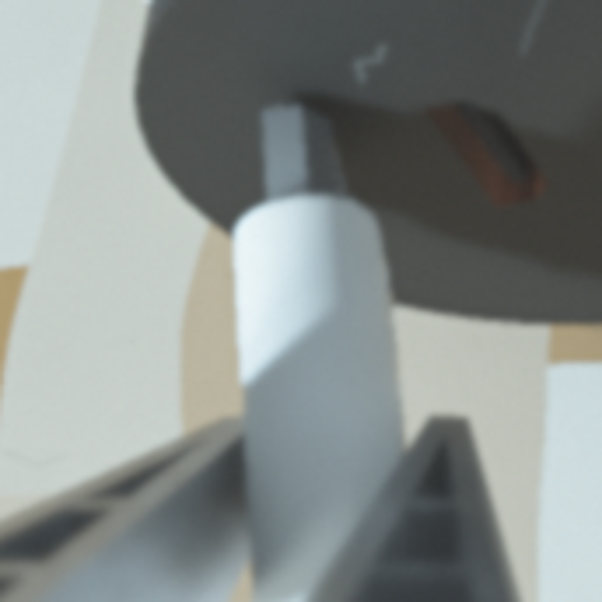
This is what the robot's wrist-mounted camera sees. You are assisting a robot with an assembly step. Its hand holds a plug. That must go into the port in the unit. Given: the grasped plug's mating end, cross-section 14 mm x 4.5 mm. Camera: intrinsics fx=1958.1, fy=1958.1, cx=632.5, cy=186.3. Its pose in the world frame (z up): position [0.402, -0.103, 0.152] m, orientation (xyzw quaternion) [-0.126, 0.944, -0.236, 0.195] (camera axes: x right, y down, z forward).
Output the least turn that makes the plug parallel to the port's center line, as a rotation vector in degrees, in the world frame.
[0, 0, -11]

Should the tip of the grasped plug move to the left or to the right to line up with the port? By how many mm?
right, 13.5 mm

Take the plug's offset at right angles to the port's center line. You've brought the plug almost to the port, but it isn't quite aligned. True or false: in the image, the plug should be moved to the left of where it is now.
False

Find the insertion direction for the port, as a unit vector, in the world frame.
[0.32, -0.95, 0.00]

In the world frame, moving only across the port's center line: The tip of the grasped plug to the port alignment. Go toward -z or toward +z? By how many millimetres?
-z, 5.9 mm

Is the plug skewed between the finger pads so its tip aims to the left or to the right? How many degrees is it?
left, 9 deg

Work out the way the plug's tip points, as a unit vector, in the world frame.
[0.49, -0.87, 0.00]

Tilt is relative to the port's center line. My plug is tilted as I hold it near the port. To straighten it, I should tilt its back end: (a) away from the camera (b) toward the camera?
a

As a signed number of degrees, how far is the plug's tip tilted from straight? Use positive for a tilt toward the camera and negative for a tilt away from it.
-5°

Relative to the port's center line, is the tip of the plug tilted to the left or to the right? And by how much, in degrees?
left, 10 deg

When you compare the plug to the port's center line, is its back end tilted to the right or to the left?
right

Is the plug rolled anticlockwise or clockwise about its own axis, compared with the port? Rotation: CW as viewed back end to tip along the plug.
clockwise

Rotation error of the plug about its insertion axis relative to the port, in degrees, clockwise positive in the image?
+18

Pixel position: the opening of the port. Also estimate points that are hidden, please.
[493, 154]

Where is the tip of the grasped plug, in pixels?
[308, 160]

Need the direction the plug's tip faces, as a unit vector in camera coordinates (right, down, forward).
[-0.15, -0.82, 0.55]

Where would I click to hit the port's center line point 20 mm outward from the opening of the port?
[474, 398]

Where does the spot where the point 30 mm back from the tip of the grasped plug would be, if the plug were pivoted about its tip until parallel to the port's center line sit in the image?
[255, 549]

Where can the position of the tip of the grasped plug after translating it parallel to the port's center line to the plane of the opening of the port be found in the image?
[311, 136]

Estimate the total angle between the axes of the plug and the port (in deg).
11 deg
